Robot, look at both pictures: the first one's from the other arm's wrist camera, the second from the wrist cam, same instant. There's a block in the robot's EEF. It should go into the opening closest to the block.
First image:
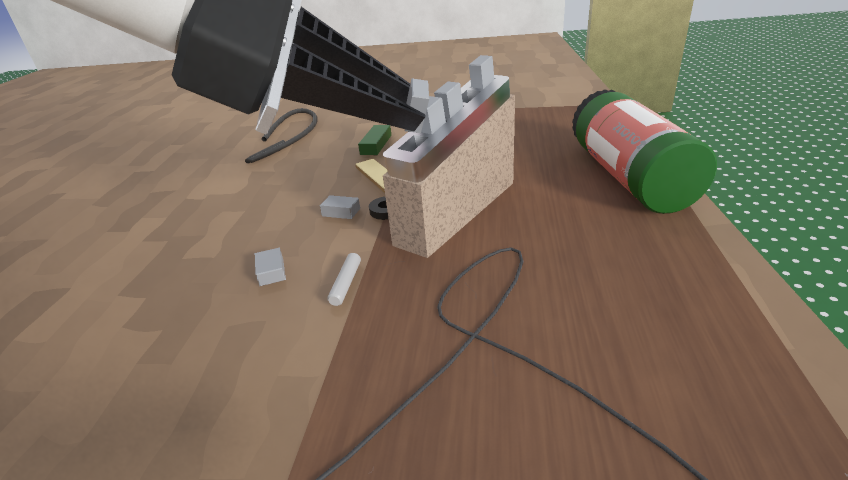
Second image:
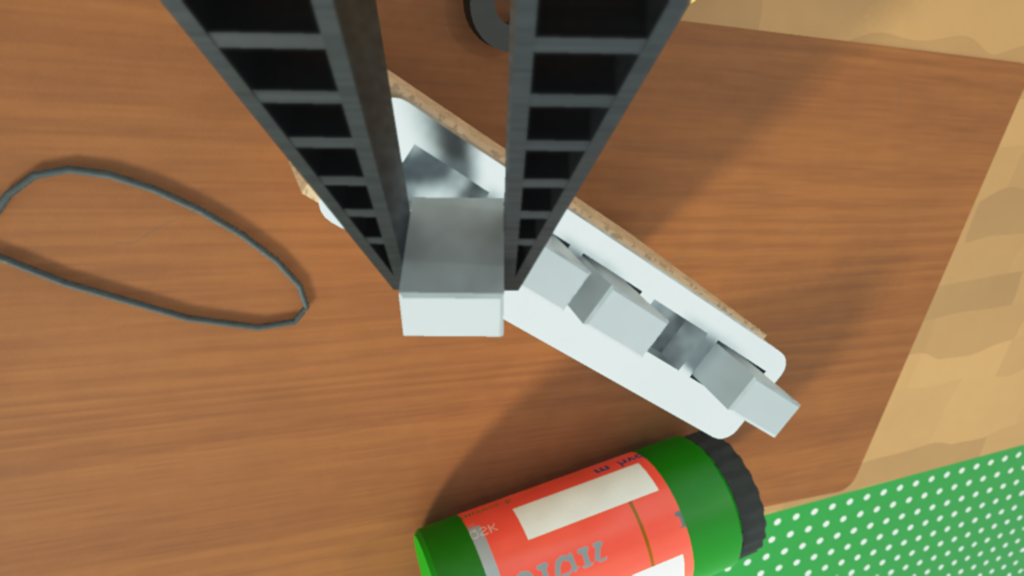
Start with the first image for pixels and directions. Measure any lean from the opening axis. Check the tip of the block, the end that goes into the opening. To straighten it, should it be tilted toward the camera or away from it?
Toward the camera
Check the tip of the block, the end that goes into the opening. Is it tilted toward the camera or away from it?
Away from it
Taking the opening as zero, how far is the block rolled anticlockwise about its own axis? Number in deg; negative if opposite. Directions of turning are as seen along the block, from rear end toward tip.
+37
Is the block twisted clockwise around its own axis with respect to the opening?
No
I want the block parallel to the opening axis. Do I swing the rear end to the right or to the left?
Left
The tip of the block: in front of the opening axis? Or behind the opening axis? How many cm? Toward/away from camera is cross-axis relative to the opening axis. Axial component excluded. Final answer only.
Behind, 0.22 cm
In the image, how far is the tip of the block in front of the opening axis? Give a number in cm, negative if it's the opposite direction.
-0.22
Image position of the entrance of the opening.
(413, 143)
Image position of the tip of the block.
(412, 123)
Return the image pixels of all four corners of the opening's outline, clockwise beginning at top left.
(397, 148), (414, 134), (428, 137), (412, 152)
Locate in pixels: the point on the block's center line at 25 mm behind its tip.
(419, 93)
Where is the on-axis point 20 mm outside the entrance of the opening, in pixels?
(407, 116)
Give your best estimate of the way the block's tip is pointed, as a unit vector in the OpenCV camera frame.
[-0.20, 0.58, 0.79]
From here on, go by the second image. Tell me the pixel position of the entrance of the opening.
(437, 192)
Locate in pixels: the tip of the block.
(458, 216)
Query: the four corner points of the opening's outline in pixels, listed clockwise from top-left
(414, 143), (489, 192), (458, 238), (382, 193)
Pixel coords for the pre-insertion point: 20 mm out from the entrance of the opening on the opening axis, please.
(453, 218)
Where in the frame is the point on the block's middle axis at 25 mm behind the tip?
(453, 300)
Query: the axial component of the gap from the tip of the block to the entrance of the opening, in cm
1.32 cm
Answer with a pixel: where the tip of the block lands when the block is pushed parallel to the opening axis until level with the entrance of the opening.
(447, 200)
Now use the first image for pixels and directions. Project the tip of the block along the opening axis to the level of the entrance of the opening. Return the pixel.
(415, 140)
